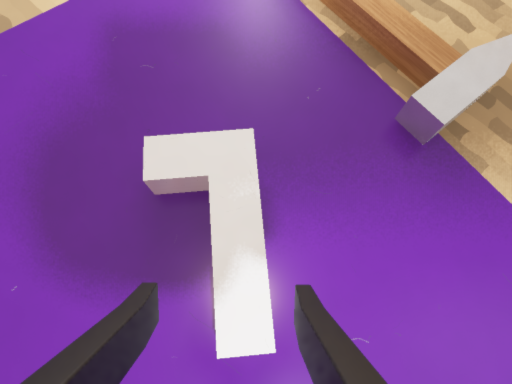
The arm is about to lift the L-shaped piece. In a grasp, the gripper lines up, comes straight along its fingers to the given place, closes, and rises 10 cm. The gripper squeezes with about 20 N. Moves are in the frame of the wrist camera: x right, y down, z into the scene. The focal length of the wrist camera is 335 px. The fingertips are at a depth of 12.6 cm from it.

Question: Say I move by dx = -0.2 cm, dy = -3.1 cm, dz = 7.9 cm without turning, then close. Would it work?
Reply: Yes.

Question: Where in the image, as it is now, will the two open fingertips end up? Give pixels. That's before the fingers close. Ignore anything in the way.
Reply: (193, 208) and (276, 209)

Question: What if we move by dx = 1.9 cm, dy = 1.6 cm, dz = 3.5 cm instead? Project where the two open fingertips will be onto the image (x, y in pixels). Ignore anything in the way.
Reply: (219, 311) and (326, 313)

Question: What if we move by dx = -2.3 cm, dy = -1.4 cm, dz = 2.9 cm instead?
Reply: (126, 251) and (237, 253)
